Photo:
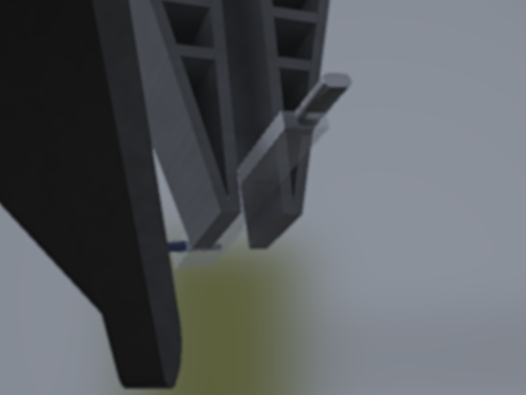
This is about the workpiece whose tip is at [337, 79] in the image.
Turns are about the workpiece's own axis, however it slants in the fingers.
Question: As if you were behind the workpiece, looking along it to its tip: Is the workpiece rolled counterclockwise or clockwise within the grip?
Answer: clockwise

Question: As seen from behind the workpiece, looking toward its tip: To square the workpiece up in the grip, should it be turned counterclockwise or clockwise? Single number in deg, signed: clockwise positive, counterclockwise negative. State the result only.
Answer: -6

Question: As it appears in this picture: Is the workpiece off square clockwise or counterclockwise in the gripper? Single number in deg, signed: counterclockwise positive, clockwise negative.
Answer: +6

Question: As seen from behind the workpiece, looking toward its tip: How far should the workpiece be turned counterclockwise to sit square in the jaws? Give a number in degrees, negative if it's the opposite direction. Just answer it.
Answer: +6
